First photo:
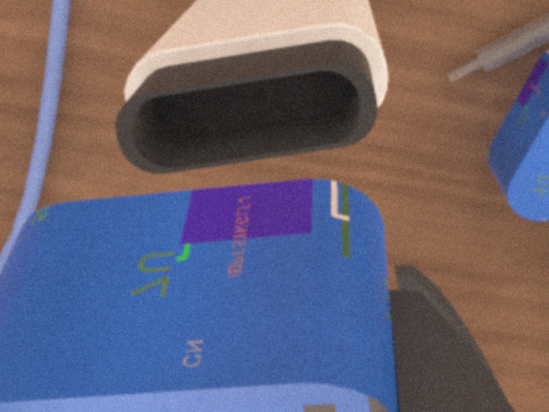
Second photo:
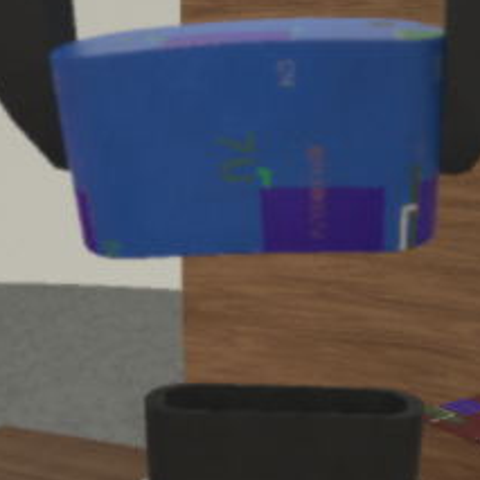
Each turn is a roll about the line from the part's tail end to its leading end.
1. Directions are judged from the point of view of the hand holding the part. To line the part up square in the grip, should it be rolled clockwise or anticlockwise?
Clockwise
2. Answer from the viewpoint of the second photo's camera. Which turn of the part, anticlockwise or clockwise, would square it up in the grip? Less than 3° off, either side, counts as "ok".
Clockwise
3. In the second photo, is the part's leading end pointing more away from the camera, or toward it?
Away
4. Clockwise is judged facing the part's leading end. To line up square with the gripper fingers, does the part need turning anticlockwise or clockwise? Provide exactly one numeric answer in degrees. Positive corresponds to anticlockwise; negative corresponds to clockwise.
8
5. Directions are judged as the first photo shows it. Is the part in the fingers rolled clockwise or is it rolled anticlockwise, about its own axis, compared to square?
Anticlockwise
